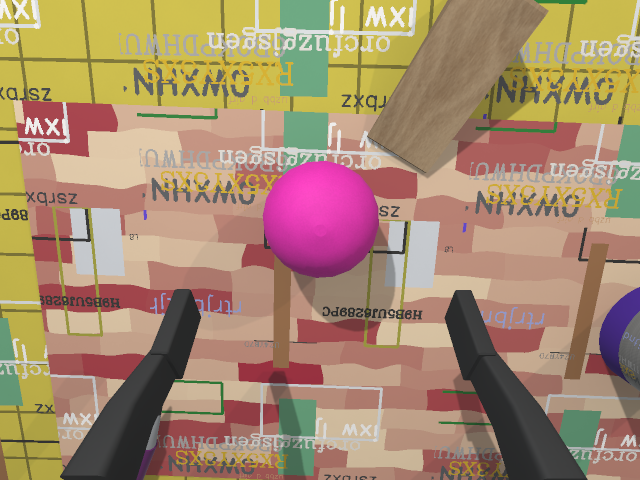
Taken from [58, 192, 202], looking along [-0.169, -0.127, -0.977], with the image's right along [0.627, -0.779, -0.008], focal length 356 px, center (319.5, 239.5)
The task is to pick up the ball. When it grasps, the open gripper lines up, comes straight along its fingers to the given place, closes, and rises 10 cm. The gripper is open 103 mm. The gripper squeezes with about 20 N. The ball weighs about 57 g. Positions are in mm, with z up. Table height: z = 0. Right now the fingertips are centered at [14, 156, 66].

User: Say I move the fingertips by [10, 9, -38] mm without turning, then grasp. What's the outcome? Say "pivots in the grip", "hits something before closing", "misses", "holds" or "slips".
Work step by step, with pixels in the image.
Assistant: Open fingertips: [219, 249] and [423, 249]
Their height above the table: 28 mm
Way in: clear.
The fingers overlap it by 20 mm from their tips.
Width at the pads: 52 mm
Once gripped, the pads press on it about 20° from head-on.
Weight: about 57 g
Center of mass: [320, 219]
The pads can hold that.
Answer: holds
